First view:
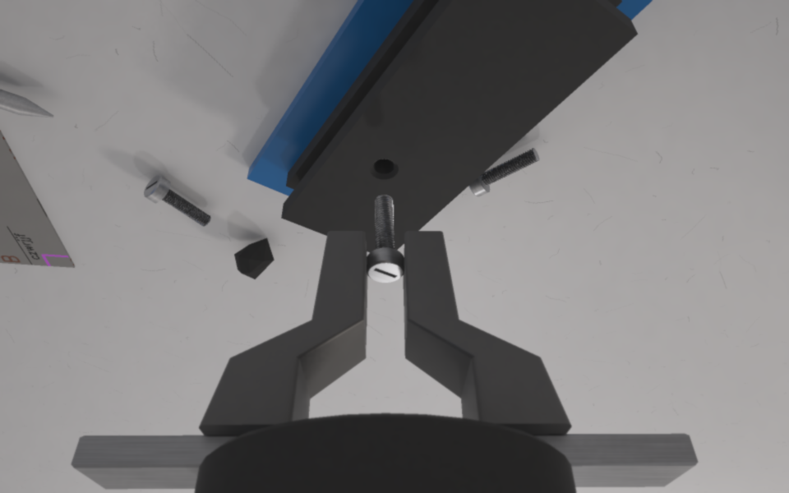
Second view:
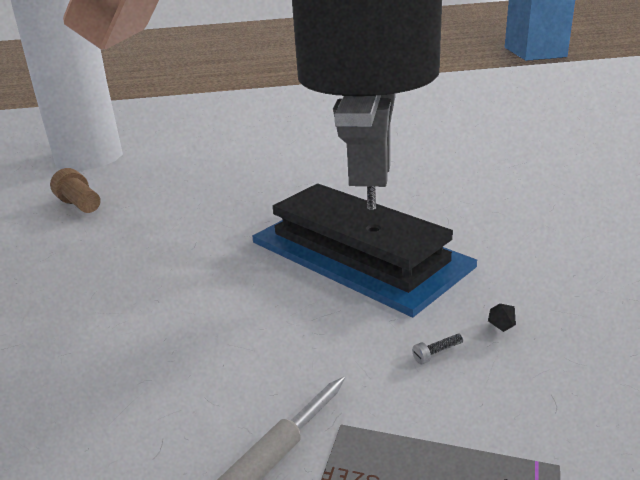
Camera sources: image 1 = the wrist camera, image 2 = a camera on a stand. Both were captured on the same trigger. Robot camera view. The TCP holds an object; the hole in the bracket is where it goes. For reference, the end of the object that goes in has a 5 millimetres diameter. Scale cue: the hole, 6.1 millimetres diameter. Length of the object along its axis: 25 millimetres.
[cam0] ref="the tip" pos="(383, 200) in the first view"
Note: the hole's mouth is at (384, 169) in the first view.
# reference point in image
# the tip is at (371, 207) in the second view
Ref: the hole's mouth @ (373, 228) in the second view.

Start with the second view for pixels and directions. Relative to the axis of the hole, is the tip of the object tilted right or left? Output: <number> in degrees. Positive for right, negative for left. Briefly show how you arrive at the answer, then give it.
Tip at (371, 207)
10 mm back along its center line: (371, 191)
If it were straight, that would be at (371, 191)
The difference has a component of 0.0 px right
At about 1.82 px/mm, that's 0.0 / 1.82 = 0.0 mm
Its tail end leans asin(0.0 / 10) = 0° that way
Answer: 0
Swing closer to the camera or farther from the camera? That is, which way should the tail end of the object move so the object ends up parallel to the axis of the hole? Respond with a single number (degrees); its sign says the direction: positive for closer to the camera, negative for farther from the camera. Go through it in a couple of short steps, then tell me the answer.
If it were straight, the object would be seen about 63° from end-on
It's seen about 64° from end-on
Its tail end leans 64 - 63 = 1° farther from the camera, so its tip points closer to the camera
Answer: 1
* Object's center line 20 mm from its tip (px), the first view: (385, 258)
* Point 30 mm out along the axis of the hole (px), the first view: (384, 251)
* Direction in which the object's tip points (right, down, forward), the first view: [-0.02, -0.79, 0.61]
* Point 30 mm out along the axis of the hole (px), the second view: (372, 179)
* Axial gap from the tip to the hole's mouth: 12.9 mm
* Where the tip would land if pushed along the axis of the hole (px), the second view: (372, 228)
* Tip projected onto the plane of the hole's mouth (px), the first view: (384, 167)
